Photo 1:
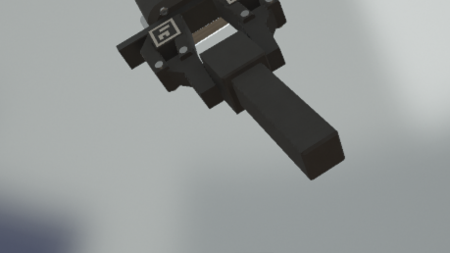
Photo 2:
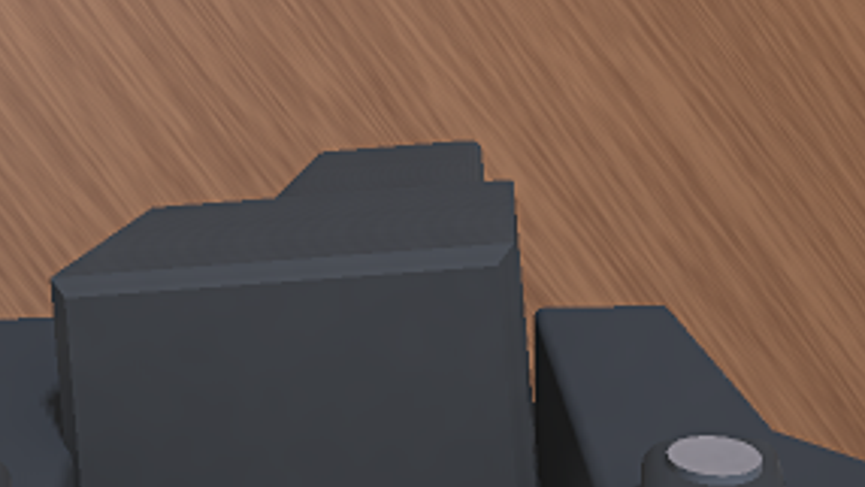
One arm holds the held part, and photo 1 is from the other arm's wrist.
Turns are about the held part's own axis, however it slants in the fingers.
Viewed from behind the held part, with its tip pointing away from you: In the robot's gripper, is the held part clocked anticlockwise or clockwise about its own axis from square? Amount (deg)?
4° anticlockwise
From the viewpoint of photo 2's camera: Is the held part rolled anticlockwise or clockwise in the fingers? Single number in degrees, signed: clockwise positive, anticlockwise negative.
-4
